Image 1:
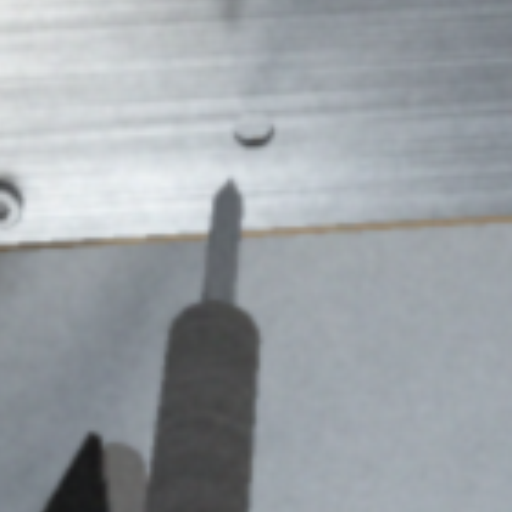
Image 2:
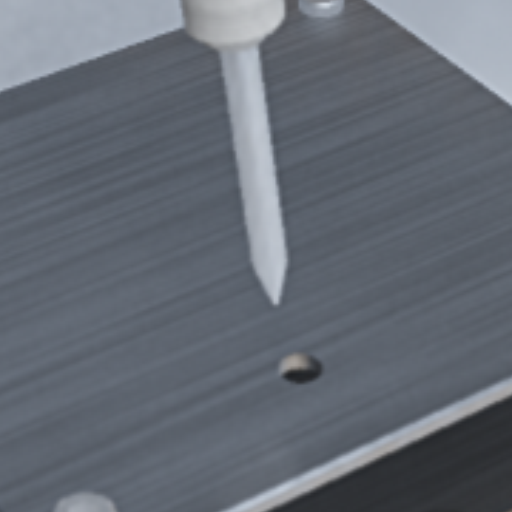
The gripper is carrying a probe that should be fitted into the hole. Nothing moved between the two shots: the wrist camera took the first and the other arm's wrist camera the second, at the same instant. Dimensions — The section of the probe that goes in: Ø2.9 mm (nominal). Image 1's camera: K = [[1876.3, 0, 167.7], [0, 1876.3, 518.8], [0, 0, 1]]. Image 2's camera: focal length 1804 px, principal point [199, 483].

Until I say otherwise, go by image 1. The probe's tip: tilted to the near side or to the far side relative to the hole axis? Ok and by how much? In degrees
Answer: Far side, 5°

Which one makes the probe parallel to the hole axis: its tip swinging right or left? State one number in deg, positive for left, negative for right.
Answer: +5
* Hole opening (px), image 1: [253, 130]
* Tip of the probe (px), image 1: [230, 180]
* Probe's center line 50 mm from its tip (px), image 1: [198, 499]
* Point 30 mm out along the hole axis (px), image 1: [270, 311]
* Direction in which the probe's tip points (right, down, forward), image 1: [0.07, -0.62, 0.78]
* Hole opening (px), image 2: [300, 368]
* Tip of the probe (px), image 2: [275, 302]
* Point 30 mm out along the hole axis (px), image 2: [305, 86]
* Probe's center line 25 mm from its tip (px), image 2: [239, 52]
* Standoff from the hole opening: 8.9 mm
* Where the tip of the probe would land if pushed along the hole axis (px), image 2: [275, 378]
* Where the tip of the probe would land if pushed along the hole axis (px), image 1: [226, 130]

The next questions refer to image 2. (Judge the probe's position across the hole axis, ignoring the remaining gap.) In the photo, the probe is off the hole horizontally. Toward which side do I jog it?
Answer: The right side

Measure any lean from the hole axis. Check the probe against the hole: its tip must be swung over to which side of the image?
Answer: Left

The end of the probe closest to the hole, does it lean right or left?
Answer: It leans right.
